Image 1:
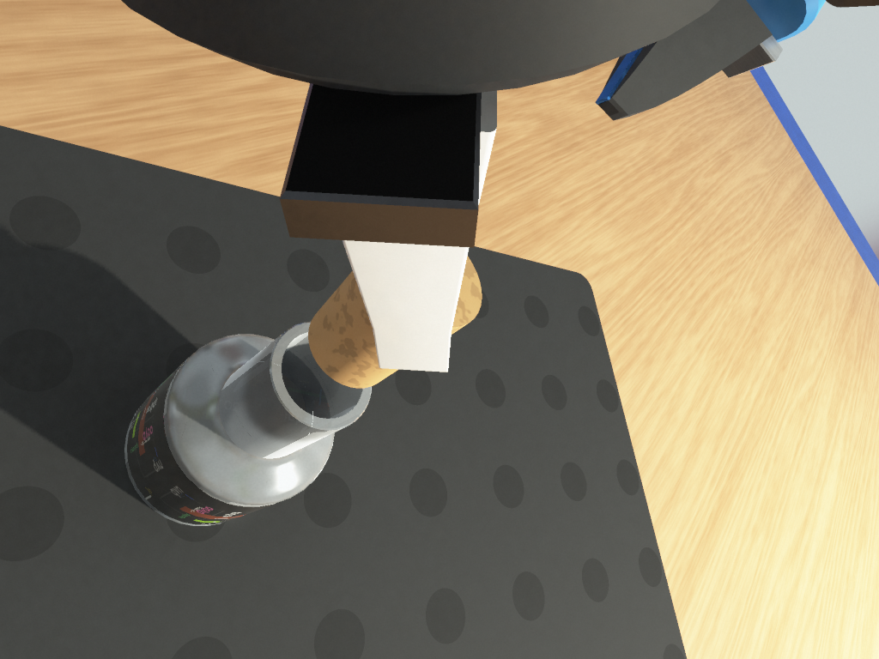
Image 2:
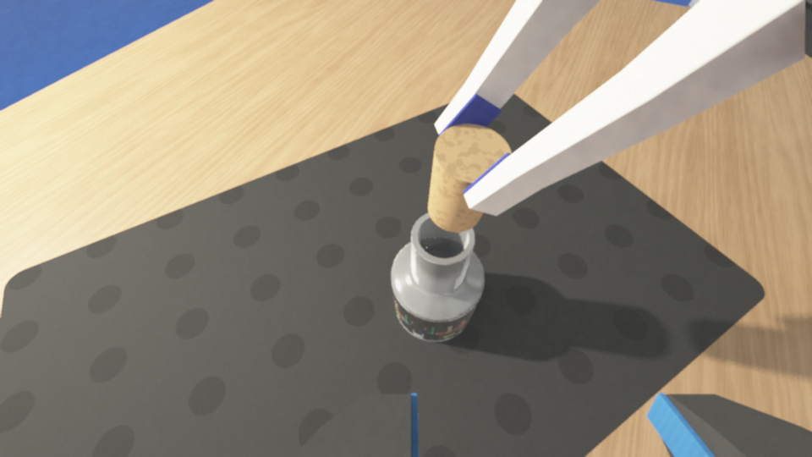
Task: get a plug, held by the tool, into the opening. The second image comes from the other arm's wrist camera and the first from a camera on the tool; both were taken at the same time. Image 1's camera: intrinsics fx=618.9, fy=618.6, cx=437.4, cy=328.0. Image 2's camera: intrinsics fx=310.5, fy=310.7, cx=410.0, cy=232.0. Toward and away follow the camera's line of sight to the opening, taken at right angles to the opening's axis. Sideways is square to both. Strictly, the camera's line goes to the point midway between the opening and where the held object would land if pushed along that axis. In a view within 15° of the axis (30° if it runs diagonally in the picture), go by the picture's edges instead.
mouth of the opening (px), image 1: [324, 374]
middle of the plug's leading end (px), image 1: [350, 345]
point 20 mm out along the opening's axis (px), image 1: [358, 352]
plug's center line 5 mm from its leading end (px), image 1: [360, 337]
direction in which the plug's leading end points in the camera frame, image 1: [-0.58, 0.45, 0.68]
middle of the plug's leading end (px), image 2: [454, 208]
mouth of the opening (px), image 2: [443, 235]
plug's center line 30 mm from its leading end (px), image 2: [468, 168]
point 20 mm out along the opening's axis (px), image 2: [446, 213]
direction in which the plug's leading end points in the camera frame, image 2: [-0.05, 0.47, 0.88]
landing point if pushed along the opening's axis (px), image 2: [450, 233]
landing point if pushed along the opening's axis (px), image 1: [312, 370]

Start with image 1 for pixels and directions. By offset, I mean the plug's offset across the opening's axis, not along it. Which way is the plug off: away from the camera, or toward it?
toward

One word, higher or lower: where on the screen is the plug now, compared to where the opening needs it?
higher

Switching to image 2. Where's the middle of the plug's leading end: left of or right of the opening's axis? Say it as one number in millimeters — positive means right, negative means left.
+3

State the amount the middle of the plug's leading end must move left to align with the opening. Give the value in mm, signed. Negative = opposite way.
+3

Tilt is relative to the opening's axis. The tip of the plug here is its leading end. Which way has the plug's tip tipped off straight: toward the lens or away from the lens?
Away from the lens, by 3.7°.

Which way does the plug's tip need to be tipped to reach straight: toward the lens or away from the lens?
Toward the lens, by 3.7°.
